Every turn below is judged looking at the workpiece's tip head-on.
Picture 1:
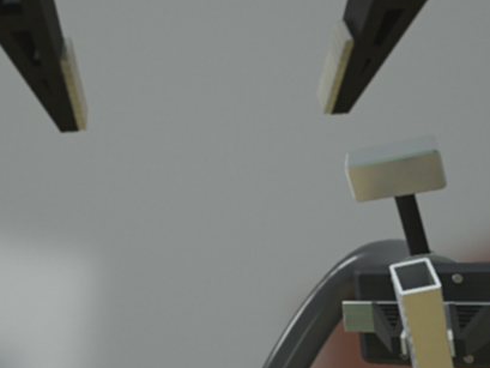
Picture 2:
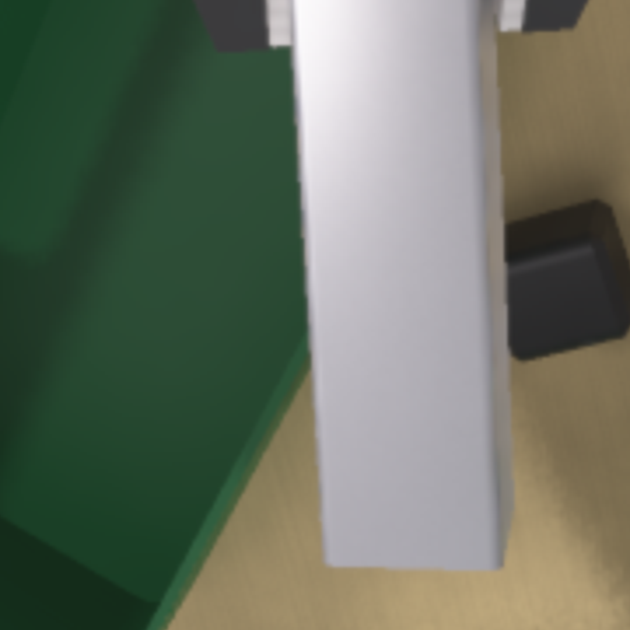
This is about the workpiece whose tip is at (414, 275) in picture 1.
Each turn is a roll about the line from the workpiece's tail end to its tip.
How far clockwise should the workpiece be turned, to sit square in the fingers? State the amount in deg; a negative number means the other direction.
14
